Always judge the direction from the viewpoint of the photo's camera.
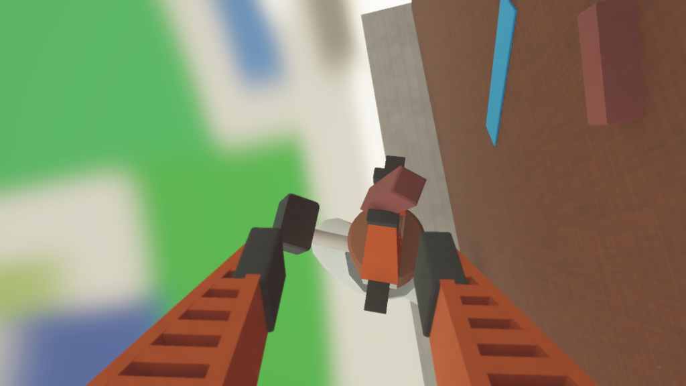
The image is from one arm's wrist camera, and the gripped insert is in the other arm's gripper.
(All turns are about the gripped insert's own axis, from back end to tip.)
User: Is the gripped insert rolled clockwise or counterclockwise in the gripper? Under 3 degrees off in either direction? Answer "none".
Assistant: Clockwise
